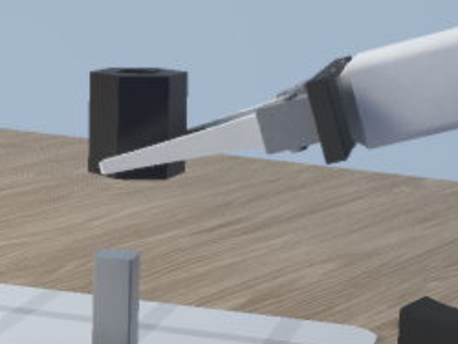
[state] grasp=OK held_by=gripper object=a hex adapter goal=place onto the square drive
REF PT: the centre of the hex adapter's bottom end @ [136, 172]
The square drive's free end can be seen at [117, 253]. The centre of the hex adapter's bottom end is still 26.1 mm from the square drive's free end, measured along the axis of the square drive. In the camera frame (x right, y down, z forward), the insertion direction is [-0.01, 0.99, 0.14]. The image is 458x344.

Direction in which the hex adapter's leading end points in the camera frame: [0.00, 0.99, 0.15]
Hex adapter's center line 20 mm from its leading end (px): [138, 111]
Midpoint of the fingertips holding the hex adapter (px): [115, 159]
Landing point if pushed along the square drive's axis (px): [134, 251]

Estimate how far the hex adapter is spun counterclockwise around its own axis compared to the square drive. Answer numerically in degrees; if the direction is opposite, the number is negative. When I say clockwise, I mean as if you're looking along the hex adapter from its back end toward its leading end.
-10

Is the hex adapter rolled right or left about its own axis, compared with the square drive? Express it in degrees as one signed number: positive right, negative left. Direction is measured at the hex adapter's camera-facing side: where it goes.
-10

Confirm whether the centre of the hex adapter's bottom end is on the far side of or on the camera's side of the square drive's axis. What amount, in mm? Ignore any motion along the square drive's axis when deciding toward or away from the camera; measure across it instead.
Unclear from this view: probably between 4.0 mm to the camera's side and 8.0 mm to the far side. A closer look or another angle would help.
